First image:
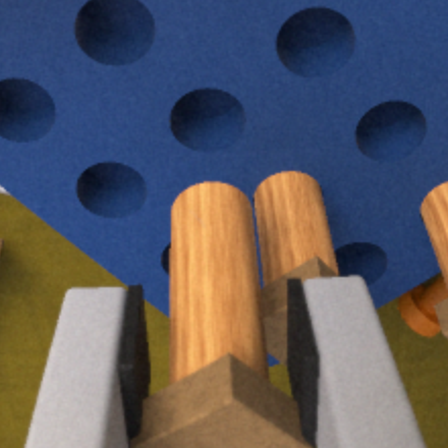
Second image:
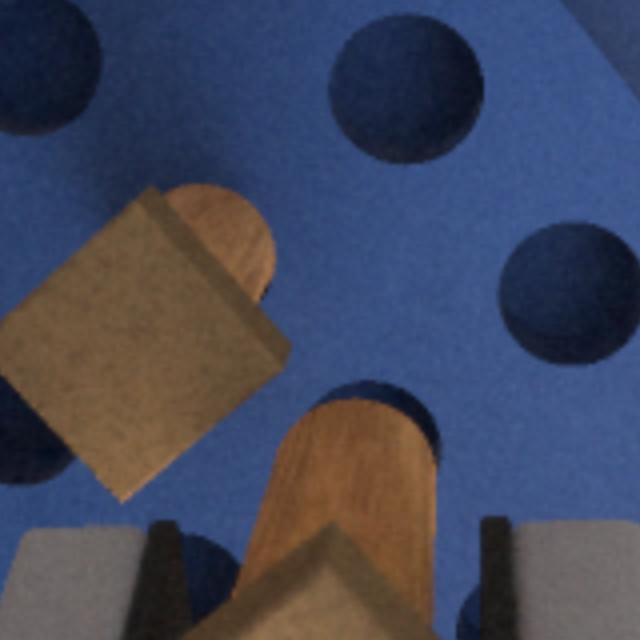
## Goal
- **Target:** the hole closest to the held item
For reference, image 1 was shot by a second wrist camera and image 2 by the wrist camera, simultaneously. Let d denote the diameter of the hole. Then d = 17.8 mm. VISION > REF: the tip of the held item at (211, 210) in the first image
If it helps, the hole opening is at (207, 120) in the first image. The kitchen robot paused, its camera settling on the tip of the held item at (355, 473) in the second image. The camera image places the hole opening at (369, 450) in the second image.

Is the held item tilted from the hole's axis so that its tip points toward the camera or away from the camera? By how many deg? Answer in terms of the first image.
0.0°
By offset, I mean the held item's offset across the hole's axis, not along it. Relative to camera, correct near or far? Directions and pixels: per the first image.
Near
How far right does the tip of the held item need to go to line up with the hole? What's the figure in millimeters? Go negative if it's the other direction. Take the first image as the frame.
0
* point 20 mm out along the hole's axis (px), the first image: (209, 172)
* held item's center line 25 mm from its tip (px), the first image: (215, 295)
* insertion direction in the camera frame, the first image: [-0.05, -0.59, 0.81]
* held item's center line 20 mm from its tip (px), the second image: (343, 543)
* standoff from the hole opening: 26 mm
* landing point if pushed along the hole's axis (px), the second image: (367, 403)
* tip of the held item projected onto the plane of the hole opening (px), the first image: (208, 142)
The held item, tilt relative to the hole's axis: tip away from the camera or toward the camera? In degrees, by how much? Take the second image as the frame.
0.0°
